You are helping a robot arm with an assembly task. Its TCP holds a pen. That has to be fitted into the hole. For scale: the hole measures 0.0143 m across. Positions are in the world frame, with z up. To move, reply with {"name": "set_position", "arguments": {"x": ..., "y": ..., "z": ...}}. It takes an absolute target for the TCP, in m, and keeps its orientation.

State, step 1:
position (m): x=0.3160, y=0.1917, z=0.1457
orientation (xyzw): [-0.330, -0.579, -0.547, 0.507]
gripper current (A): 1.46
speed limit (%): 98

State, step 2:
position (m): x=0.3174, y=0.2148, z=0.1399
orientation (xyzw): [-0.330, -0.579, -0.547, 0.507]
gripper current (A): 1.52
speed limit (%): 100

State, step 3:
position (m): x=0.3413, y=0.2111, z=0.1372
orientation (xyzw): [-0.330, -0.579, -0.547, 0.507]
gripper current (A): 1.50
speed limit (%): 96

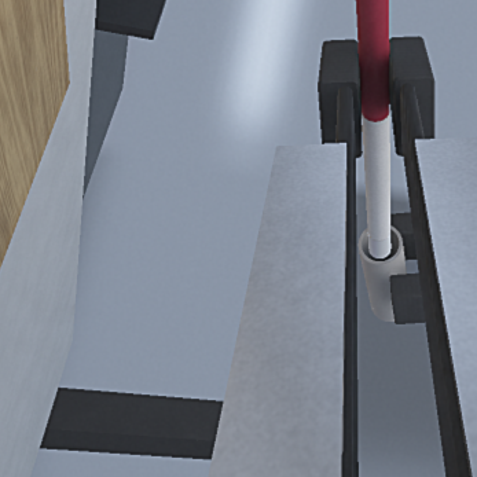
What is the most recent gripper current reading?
1.50 A

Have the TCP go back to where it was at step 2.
{"name": "set_position", "arguments": {"x": 0.3174, "y": 0.2148, "z": 0.1399}}

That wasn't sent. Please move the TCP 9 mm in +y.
{"name": "set_position", "arguments": {"x": 0.3413, "y": 0.2201, "z": 0.1372}}
